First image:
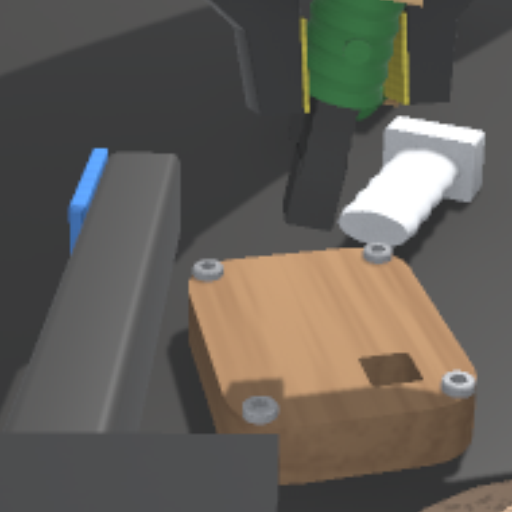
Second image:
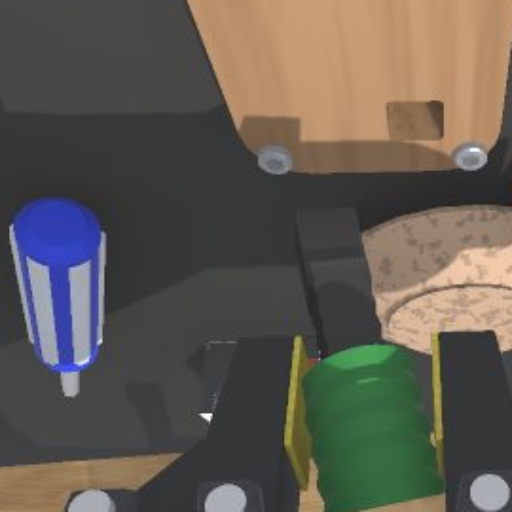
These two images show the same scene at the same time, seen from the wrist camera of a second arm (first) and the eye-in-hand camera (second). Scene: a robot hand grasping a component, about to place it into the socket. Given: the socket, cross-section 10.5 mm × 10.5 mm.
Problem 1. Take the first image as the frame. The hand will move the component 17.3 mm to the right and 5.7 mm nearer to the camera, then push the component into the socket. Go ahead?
No. Swing the component's tail end 11° to the left and 4° nearer to the camera, pivoting on its tip. Twist it 10° anticlockwise, as seen from its tail end. Then make that move, and slide it straight in.
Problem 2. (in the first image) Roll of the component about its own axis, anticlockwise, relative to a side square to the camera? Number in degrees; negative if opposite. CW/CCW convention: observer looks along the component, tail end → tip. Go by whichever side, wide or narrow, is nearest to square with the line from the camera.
9
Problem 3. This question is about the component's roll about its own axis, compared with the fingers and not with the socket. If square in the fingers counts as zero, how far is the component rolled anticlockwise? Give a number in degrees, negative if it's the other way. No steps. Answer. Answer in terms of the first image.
-10
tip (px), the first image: (306, 218)
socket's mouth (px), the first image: (390, 369)
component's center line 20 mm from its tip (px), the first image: (329, 122)
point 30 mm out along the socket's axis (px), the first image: (397, 231)
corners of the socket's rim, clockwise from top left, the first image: (357, 357), (408, 351), (424, 380), (372, 387)
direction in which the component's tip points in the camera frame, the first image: [-0.22, 0.94, 0.27]
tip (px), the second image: (323, 225)
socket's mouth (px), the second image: (415, 121)
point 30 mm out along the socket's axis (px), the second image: (420, 261)
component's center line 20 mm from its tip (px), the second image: (348, 337)
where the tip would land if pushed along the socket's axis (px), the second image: (327, 81)
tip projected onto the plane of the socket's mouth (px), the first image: (303, 350)
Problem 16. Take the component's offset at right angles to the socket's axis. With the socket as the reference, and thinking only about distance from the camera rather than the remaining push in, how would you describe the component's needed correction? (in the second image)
Further from the camera
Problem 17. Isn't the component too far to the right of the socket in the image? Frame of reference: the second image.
No
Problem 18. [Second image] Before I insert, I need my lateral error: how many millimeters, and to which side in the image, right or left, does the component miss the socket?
15.7 mm, left
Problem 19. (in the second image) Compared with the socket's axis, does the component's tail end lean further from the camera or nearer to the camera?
nearer
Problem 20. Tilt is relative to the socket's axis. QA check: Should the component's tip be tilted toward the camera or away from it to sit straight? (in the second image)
The tip should be tilted 2° toward the camera.
